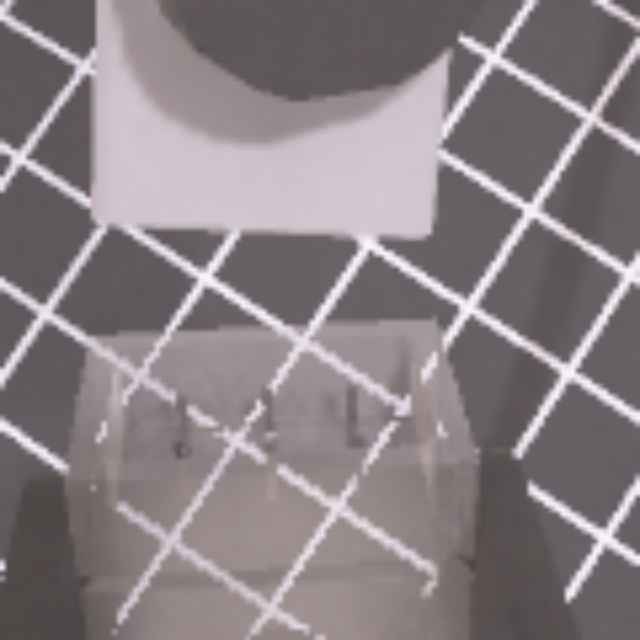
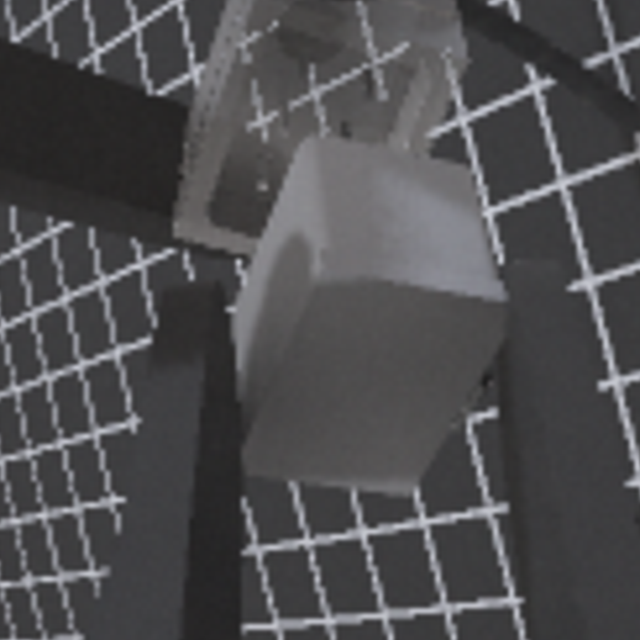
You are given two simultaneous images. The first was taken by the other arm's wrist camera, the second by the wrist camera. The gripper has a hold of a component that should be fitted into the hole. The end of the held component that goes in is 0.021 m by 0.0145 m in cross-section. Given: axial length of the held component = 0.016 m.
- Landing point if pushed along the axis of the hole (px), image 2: (344, 160)

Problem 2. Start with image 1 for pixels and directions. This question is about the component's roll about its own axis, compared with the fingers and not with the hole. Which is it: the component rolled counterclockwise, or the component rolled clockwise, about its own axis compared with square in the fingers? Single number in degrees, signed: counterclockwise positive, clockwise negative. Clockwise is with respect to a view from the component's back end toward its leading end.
-21.9
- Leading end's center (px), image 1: (259, 200)
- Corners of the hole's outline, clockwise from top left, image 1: (117, 349), (411, 333), (438, 444), (101, 462)
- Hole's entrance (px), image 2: (315, 151)
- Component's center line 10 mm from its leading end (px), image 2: (361, 333)
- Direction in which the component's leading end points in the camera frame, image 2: [-0.13, -0.64, 0.75]
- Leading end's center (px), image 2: (348, 244)

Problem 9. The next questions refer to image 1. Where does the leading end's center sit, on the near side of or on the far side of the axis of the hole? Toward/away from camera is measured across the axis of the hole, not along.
Far side

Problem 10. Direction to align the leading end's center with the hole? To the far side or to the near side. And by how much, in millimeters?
3 mm to the near side
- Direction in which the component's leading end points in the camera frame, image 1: [-0.07, 0.92, 0.39]
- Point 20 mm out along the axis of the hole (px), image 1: (253, 112)
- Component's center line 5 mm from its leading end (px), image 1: (263, 126)
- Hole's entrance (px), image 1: (267, 393)

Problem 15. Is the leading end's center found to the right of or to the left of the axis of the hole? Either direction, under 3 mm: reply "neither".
neither
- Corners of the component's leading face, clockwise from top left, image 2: (304, 127), (477, 165), (386, 344), (228, 317)

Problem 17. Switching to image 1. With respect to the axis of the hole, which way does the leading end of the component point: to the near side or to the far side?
Near side

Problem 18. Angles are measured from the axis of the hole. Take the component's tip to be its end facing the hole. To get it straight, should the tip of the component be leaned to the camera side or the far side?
Lean it 6.3° to the far side.
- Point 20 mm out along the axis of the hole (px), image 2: (317, 286)
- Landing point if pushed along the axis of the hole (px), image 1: (267, 373)

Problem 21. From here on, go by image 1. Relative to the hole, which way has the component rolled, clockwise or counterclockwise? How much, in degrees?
0.9° counterclockwise

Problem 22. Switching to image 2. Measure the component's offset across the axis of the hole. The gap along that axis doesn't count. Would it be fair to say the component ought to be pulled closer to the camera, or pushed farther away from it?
pulled

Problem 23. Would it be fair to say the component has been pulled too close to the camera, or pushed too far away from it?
pushed
